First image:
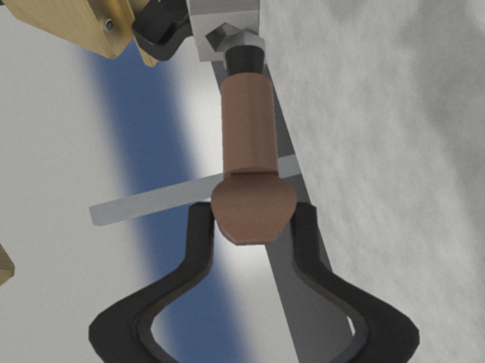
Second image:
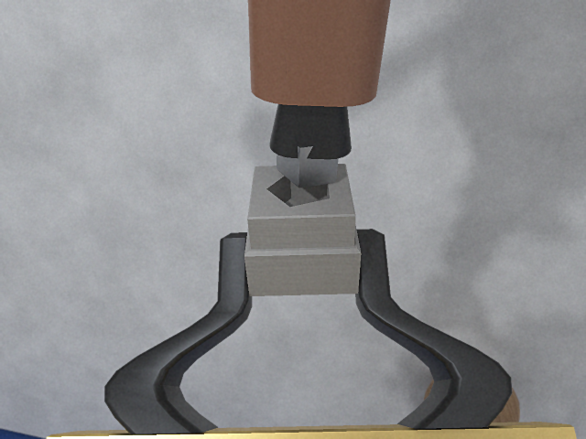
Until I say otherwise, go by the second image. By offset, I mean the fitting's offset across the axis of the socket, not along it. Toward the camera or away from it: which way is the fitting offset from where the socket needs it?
Away

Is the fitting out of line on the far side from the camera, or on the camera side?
On the far side from the camera, 6.1 mm.

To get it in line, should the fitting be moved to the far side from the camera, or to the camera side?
To the camera side, 6.1 mm.

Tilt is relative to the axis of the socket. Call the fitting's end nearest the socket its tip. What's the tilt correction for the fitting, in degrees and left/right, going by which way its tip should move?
4° right

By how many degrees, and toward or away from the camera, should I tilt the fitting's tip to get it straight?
2 degrees, toward the camera.

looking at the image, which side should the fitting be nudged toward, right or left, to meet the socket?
left

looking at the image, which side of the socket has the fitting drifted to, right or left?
right

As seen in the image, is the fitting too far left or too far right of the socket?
Too far right
